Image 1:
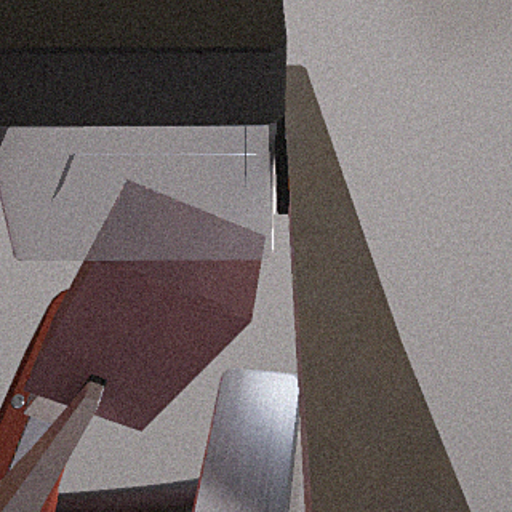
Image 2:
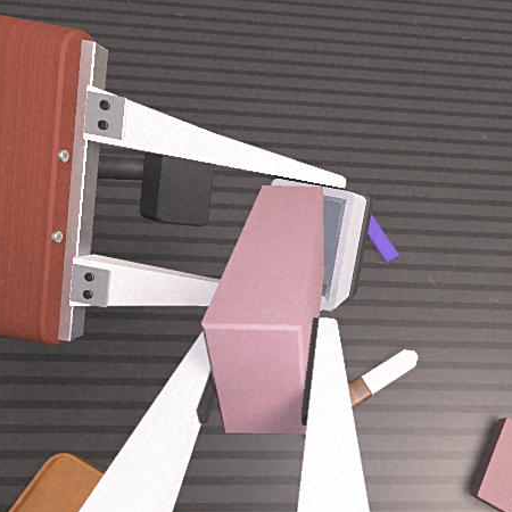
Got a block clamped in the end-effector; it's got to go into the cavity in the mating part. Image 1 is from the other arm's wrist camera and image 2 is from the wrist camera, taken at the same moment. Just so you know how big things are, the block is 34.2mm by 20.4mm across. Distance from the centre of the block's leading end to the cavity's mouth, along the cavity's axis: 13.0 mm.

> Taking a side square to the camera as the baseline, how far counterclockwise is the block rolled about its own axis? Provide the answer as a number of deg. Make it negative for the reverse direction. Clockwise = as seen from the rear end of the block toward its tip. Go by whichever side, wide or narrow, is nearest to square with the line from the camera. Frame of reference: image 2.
+14
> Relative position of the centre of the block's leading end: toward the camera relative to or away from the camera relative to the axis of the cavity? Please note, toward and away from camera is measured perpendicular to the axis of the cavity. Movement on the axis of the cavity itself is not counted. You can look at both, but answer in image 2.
Toward
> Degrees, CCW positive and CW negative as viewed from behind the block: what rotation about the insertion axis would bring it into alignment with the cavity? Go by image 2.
-7°
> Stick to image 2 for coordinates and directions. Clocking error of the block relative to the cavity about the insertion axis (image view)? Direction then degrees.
CCW 7 deg
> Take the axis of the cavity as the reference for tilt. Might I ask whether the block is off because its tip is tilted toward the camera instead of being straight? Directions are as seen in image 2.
No
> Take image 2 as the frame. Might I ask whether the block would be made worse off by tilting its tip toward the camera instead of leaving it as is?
No
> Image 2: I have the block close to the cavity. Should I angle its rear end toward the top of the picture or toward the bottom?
Top
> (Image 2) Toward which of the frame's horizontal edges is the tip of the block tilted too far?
Toward the top edge
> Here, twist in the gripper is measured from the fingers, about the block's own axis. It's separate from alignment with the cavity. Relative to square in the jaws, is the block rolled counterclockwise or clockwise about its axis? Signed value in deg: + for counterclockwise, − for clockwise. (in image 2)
0
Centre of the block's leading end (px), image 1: [188, 245]
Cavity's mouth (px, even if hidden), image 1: [154, 197]
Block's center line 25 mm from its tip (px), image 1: [151, 296]
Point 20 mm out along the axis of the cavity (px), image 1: [160, 268]
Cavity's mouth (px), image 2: [303, 245]
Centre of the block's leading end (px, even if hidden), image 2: [295, 230]
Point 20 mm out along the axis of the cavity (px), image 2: [287, 248]
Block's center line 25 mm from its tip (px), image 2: [286, 266]
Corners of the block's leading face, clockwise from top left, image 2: [265, 186], [320, 187], [322, 269], [272, 267]
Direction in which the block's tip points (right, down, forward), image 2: [0.00, -0.56, 0.83]
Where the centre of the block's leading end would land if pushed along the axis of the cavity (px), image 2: [305, 229]
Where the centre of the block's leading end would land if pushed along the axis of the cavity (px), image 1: [185, 198]
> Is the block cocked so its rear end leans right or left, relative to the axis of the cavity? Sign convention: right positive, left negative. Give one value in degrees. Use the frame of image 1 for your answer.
-21
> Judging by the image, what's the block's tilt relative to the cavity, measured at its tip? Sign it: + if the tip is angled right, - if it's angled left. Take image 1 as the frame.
21°
